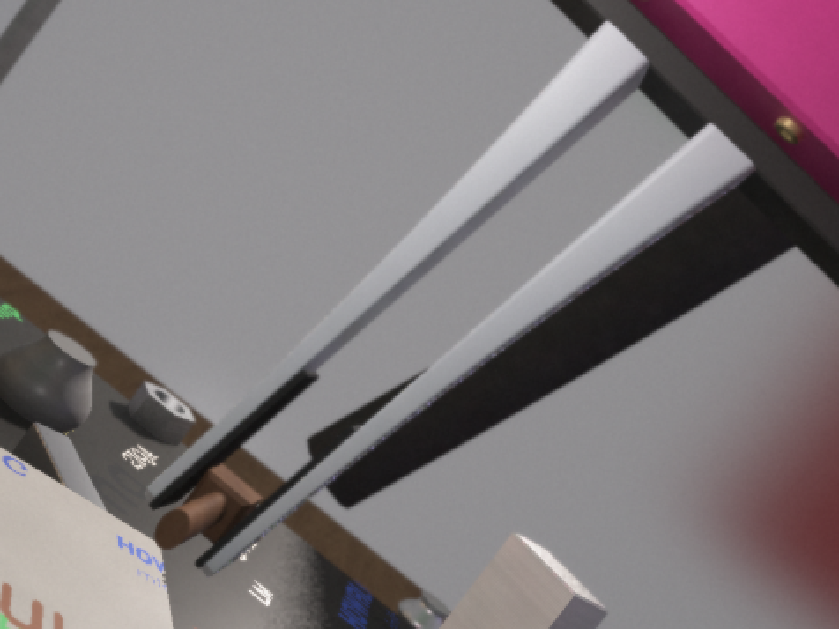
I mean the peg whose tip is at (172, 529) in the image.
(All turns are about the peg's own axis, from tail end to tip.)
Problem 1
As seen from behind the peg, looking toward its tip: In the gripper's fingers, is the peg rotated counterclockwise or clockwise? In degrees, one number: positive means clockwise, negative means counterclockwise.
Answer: 11.4

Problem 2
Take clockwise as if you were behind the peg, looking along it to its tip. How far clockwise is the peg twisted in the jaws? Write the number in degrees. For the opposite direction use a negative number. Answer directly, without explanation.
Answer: 11.4

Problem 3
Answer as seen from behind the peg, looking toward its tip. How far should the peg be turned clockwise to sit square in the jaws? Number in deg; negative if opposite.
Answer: -11.4

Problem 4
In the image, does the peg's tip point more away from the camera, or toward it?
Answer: toward

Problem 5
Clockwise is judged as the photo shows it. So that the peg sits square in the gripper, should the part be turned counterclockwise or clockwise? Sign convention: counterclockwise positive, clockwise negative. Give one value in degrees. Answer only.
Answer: -11.4
